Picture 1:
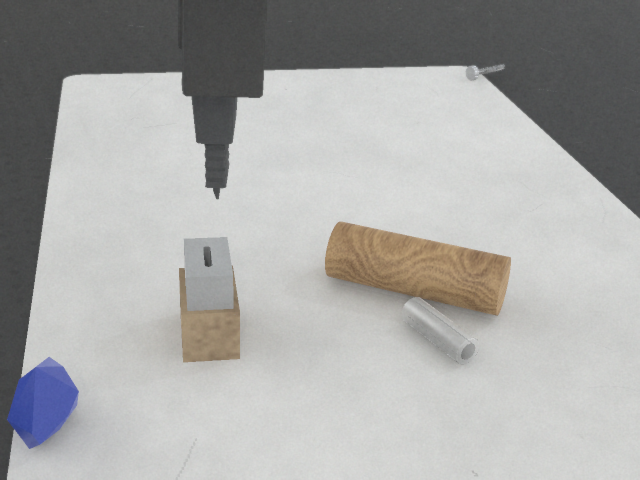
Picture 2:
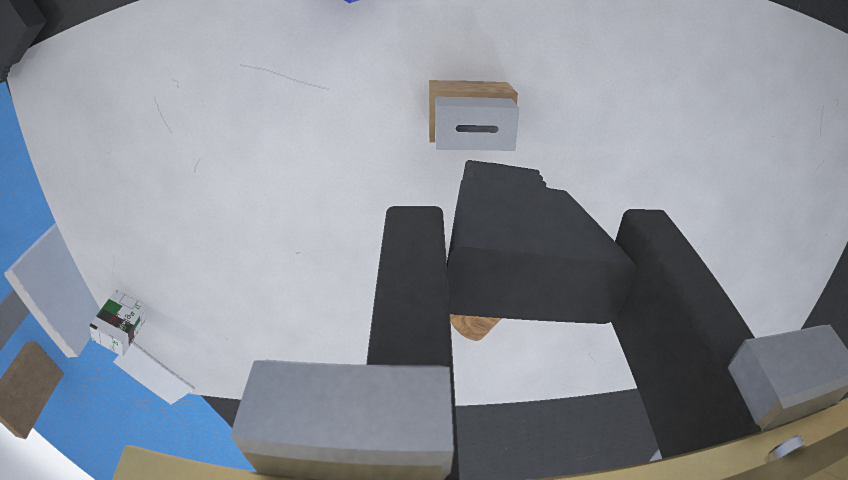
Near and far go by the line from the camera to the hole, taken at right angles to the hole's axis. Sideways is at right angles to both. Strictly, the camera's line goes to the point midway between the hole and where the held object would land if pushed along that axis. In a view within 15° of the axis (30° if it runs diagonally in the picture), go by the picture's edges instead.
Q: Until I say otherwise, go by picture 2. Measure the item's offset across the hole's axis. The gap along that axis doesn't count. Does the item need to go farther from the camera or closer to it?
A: Closer to the camera, by 5.2 mm.
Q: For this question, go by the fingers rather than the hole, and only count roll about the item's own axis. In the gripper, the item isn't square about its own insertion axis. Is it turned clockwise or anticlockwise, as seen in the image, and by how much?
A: clockwise, 7.3°
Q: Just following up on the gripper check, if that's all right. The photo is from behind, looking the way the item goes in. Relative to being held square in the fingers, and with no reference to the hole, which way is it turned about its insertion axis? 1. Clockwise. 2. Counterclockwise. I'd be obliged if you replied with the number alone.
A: 1
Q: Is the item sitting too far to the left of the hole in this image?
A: No
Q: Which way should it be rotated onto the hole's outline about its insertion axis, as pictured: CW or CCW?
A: CCW
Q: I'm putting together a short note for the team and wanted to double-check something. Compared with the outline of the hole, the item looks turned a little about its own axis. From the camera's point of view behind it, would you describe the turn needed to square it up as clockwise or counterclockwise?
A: Counterclockwise
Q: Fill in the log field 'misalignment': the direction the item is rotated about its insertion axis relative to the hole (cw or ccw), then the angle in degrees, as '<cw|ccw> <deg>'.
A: cw 7.3
